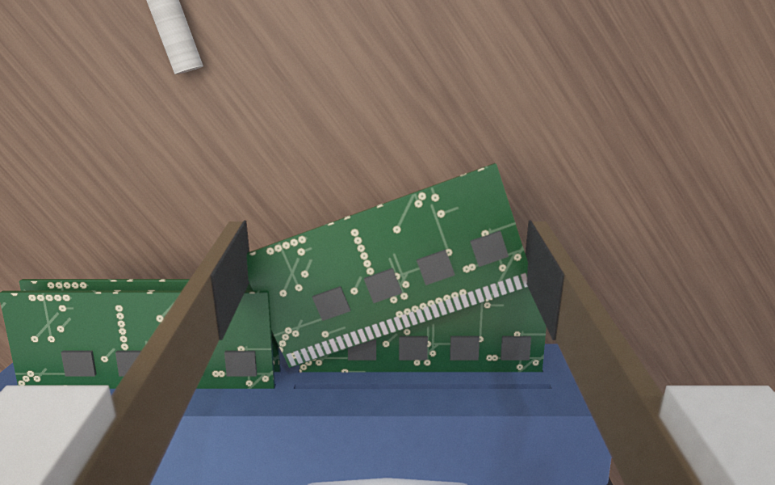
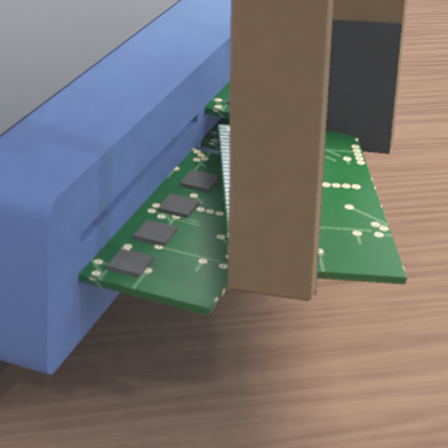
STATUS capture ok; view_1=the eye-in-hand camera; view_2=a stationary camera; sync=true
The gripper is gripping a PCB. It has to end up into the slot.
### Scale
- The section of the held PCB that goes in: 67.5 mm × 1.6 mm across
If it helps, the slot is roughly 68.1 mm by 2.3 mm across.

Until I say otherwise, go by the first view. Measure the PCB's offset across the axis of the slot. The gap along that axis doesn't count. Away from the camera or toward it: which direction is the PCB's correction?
Toward the camera.

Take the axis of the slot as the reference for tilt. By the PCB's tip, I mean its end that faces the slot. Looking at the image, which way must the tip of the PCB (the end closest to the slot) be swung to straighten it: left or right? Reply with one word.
left

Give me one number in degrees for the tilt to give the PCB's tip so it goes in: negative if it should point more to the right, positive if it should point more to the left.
+20°

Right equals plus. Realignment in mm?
3.7 mm
